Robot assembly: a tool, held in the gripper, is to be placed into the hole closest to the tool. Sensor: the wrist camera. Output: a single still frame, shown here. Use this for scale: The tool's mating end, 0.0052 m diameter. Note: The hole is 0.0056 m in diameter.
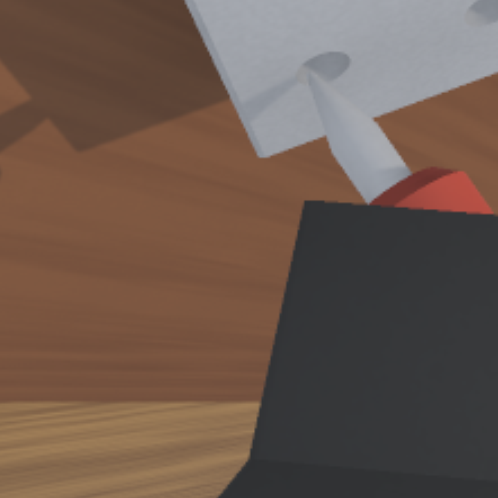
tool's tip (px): [309, 73]
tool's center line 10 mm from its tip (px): [367, 157]
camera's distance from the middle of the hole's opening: 11.3 cm
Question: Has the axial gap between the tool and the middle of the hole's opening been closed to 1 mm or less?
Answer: yes
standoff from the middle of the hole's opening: 0.03 cm
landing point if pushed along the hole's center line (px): [308, 71]
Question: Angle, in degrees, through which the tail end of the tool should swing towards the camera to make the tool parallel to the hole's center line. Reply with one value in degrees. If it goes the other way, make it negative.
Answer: 10
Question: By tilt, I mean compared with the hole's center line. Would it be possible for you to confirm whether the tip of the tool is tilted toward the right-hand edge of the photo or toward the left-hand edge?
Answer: It is tilted toward the left-hand edge.
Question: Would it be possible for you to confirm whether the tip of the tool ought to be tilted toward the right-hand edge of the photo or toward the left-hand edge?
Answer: It ought to be tilted toward the right-hand edge.
